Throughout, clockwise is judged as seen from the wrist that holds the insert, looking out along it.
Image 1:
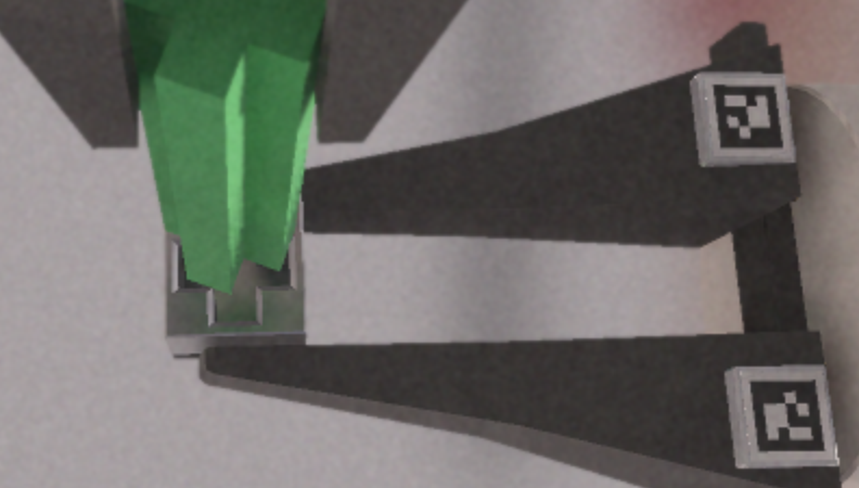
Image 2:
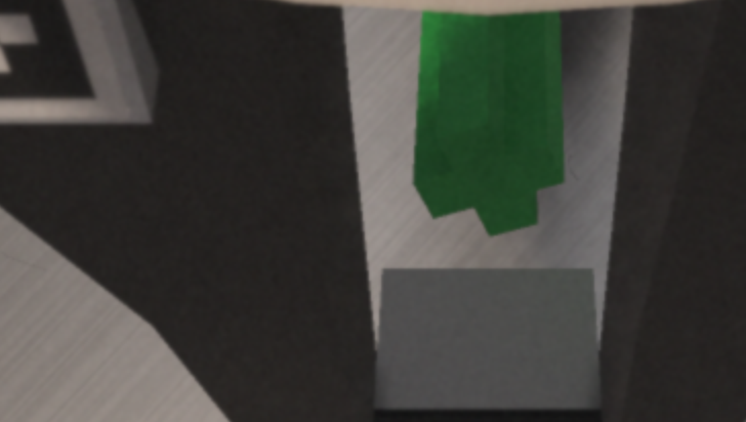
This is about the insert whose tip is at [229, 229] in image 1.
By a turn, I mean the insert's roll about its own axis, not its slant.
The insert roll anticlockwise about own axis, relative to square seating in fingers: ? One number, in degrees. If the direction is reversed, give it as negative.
-21

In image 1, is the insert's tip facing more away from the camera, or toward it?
Away
